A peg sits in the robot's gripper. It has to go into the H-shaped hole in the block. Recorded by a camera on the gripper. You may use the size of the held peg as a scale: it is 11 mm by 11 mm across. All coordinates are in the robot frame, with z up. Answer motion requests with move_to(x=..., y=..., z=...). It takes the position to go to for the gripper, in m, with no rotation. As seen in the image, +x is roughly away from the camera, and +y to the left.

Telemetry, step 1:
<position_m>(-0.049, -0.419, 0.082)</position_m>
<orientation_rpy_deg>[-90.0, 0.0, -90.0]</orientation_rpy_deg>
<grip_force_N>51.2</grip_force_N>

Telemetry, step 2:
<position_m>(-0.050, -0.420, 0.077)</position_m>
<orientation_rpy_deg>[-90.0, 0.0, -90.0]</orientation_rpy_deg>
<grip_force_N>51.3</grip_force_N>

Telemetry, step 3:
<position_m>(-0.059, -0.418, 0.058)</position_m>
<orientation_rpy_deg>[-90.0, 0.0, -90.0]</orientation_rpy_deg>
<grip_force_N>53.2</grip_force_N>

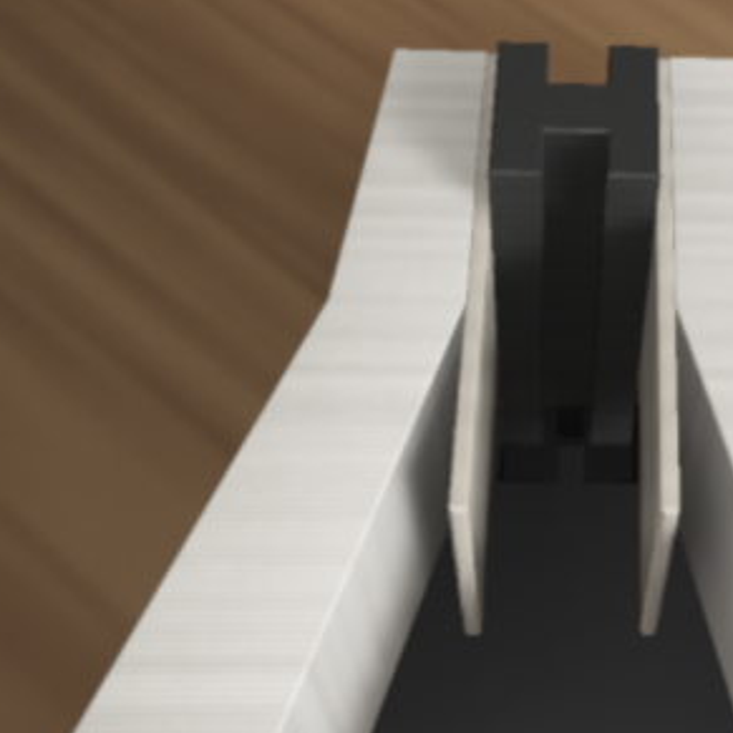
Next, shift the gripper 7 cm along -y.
move_to(x=-0.059, y=-0.488, z=0.058)
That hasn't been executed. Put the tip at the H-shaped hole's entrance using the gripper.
move_to(x=-0.059, y=-0.418, z=0.052)
